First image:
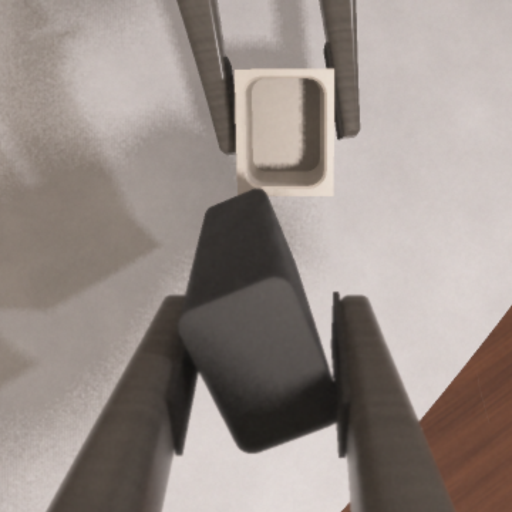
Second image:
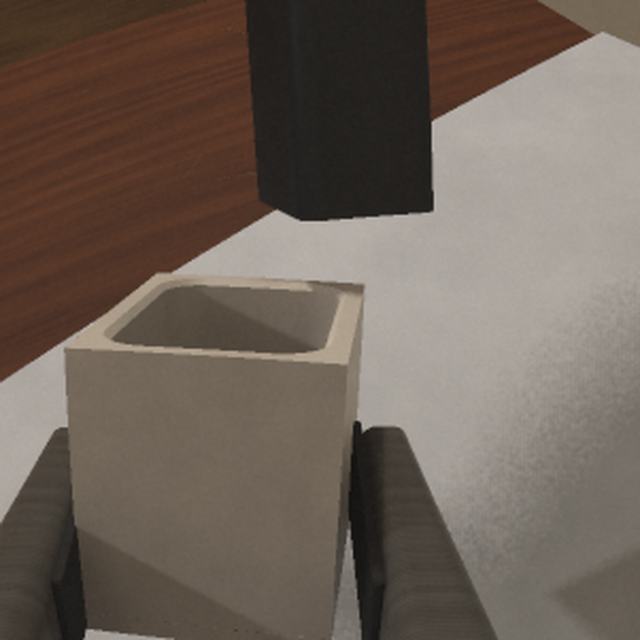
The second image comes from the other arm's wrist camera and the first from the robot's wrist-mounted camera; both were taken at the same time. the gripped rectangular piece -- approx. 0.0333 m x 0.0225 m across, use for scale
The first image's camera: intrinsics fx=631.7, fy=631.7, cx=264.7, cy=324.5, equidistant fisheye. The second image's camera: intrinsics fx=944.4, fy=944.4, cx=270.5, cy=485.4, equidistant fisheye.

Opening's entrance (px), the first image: [284, 132]
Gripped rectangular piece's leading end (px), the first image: [251, 241]
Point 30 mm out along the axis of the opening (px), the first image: [283, 141]
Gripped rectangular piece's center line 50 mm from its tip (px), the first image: [255, 287]
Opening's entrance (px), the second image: [235, 310]
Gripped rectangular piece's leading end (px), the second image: [340, 204]
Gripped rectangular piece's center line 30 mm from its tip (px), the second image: [331, 28]
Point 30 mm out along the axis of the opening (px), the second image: [239, 90]
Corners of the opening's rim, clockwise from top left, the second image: [99, 341], [172, 278], [342, 287], [320, 354]
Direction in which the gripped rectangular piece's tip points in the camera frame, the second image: [0.06, 0.91, 0.42]
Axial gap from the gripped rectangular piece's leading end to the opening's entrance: 10.8 mm
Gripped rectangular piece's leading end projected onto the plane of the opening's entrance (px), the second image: [337, 265]
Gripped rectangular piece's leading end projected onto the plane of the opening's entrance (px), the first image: [253, 234]
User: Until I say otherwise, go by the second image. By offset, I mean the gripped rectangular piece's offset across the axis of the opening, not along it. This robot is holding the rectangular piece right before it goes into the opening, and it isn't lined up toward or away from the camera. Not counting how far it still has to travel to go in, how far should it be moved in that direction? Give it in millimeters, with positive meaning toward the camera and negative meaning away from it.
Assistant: +34.6 mm
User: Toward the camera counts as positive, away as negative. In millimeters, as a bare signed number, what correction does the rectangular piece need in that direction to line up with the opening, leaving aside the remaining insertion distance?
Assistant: 34.6
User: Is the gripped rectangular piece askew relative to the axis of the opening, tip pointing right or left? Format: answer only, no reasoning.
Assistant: Right
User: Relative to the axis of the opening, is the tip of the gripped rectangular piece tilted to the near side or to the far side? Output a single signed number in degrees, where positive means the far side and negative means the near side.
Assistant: 0
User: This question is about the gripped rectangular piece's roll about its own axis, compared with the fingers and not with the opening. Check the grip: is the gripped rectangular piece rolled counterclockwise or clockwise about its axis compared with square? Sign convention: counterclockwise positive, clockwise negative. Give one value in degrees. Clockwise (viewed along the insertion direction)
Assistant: +21
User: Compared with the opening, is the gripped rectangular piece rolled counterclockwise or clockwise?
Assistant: Counterclockwise
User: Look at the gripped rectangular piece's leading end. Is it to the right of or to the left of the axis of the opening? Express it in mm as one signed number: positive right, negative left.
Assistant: +15.4
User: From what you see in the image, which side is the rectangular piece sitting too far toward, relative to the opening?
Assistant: The right
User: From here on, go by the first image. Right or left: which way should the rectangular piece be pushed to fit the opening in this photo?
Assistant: It should be pushed to the right.
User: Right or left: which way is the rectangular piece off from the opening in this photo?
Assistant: It's off to the left.
